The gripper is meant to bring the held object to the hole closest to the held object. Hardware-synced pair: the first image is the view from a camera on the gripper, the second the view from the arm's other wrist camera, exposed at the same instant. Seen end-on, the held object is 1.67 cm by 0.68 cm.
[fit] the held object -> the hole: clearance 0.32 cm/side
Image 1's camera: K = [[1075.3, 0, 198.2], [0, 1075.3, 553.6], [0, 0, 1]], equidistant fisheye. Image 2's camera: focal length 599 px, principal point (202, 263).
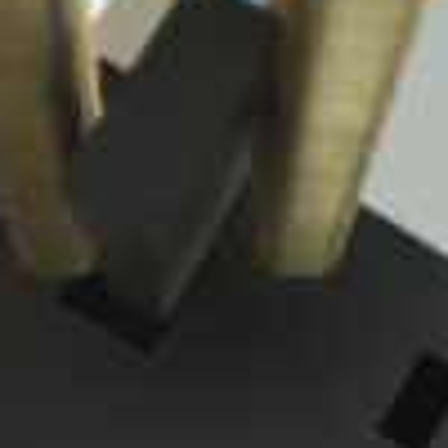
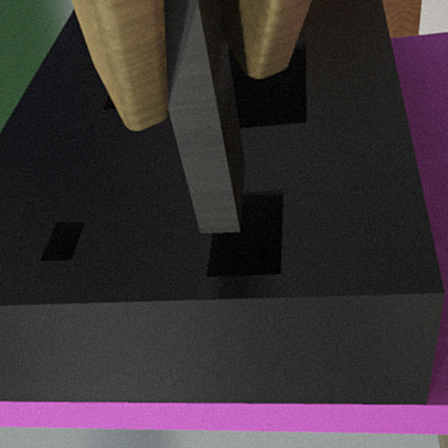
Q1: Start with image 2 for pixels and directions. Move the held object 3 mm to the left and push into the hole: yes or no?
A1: No. That move goes the wrong way. Tilt the held object's tail end 5° further from the camera, pivoting on its leading end. Shift the held object 3 mm to the right. Then push it straight in.
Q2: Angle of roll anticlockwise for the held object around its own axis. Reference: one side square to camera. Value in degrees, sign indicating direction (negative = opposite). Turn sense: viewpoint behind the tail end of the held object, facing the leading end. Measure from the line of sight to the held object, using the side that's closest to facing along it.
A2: -12
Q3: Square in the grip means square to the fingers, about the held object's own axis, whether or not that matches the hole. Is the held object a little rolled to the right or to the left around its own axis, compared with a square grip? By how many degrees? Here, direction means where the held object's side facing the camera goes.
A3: 30° left
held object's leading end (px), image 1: (176, 240)
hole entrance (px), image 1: (152, 243)
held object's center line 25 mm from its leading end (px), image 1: (175, 191)
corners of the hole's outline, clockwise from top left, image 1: (152, 133), (250, 188), (151, 356), (54, 301)
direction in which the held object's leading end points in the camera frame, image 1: [-0.02, -0.12, 0.99]
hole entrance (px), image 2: (247, 230)
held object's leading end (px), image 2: (224, 198)
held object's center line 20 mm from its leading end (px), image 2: (205, 104)
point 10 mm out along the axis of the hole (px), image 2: (240, 189)
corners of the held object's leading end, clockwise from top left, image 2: (209, 167), (245, 165), (240, 232), (200, 233)
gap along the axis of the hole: 9 mm
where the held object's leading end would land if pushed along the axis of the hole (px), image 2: (231, 235)
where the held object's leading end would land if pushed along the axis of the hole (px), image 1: (178, 247)
